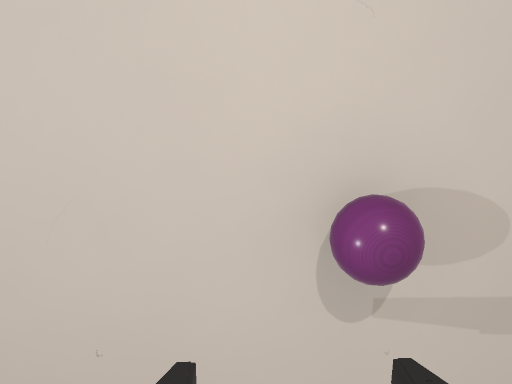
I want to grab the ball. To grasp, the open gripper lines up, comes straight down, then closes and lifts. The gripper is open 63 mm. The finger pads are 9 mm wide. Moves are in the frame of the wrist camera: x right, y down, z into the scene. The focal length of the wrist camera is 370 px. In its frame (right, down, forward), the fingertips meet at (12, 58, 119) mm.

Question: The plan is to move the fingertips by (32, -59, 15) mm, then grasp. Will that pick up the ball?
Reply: No.

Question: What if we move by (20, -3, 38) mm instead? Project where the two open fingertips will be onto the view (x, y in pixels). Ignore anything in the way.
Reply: (259, 323) and (406, 321)

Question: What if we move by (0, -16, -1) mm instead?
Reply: (195, 326) and (393, 323)

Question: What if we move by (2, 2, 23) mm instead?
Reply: (211, 349) and (374, 346)

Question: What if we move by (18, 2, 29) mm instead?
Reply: (252, 343) and (408, 341)
